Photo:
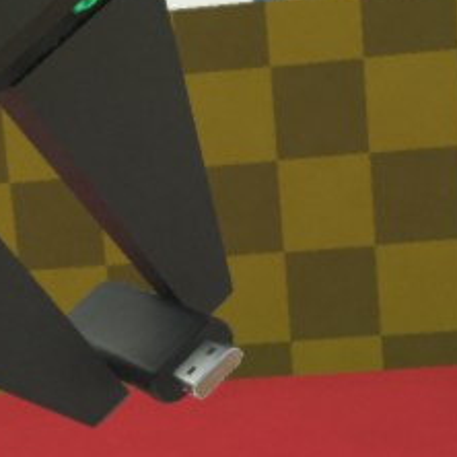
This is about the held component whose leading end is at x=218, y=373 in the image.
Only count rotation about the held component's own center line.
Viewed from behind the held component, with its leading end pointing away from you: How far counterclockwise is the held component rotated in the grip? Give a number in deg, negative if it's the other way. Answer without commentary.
0.0
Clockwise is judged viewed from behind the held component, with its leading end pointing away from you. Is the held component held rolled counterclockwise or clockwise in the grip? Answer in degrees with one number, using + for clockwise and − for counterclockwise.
0.0
